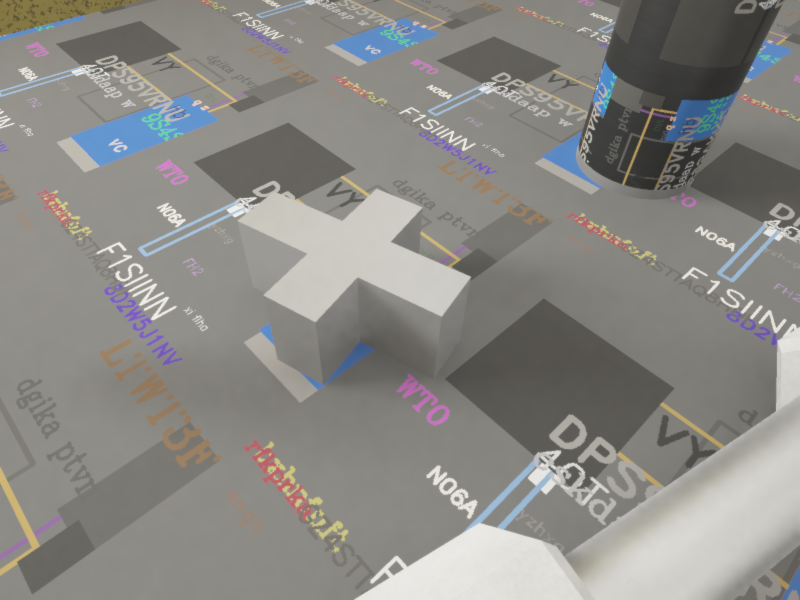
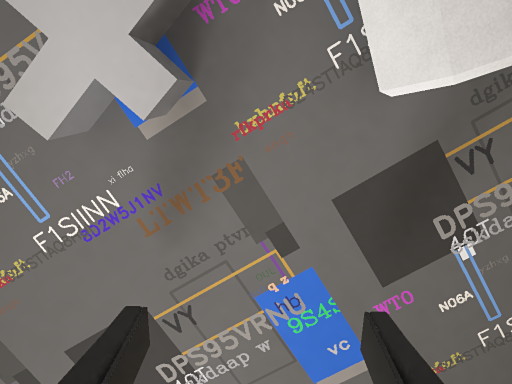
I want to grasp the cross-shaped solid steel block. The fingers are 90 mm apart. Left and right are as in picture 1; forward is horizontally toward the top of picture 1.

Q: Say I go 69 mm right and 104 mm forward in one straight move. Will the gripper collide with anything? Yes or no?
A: Yes
